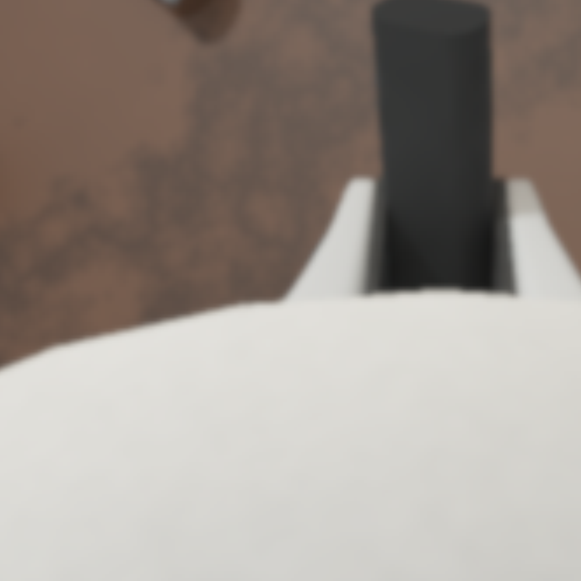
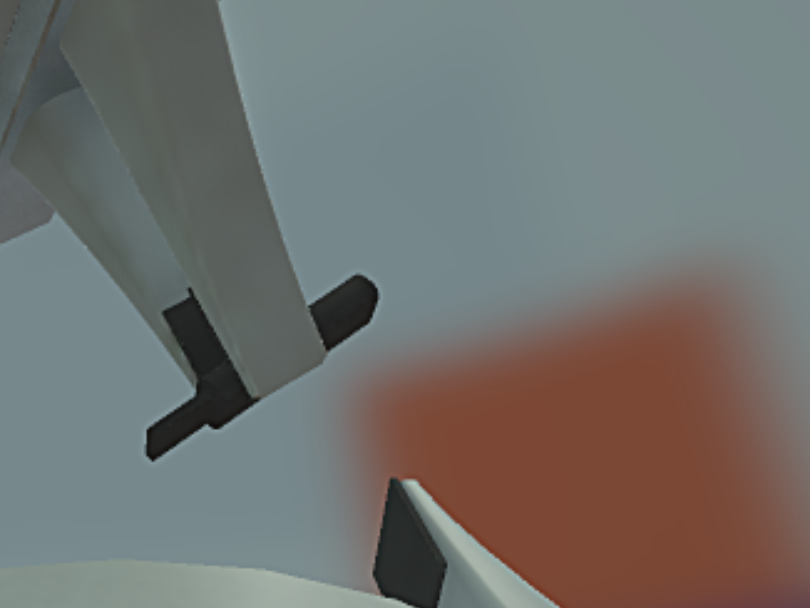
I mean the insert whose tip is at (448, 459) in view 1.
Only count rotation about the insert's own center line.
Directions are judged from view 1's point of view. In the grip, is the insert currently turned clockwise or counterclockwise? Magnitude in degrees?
31° clockwise
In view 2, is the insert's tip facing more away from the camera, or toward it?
Toward
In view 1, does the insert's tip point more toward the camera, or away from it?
Away
